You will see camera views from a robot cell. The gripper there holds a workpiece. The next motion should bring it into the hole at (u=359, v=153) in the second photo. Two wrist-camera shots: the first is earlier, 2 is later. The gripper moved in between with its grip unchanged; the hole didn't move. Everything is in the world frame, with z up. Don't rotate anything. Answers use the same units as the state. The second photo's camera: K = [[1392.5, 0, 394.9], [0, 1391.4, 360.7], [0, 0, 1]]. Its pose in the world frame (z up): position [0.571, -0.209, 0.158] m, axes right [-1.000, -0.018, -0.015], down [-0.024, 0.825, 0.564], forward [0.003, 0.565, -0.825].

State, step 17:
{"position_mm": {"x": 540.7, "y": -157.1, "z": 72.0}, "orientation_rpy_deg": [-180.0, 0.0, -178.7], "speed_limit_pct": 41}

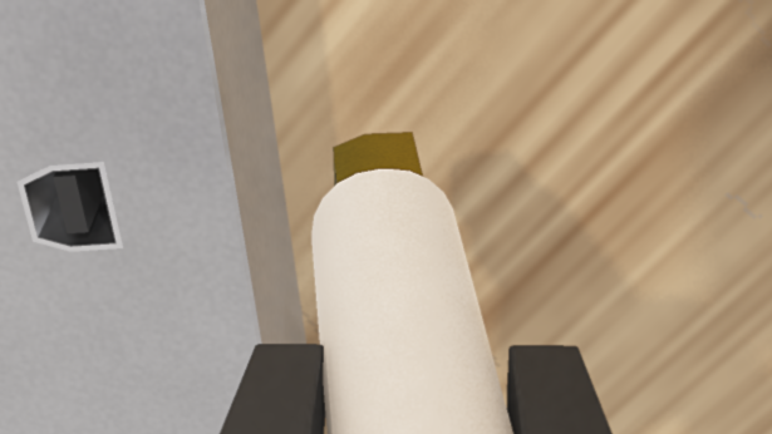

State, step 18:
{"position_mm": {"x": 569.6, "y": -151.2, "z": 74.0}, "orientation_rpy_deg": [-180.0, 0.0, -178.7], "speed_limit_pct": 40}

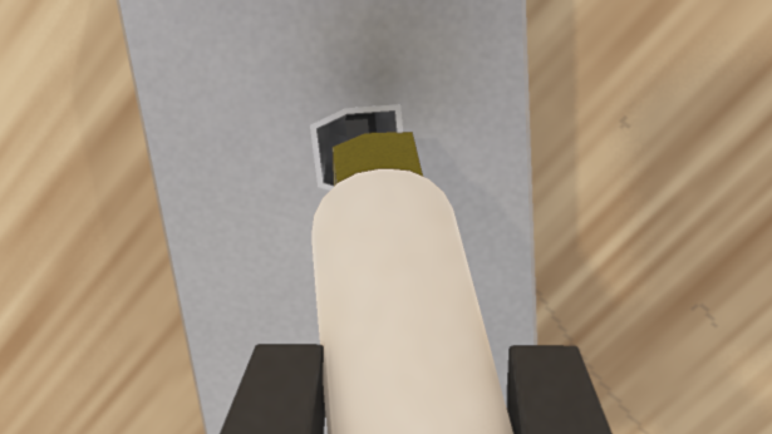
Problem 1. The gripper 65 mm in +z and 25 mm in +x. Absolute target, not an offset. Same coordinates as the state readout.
{"x": 594.6, "y": -151.2, "z": 139.0}
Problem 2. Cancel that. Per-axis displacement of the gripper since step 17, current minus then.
{"x": 28.9, "y": 5.9, "z": 2.0}
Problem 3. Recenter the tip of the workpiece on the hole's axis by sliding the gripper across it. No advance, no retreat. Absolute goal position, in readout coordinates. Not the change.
{"x": 571.2, "y": -148.7, "z": 74.0}
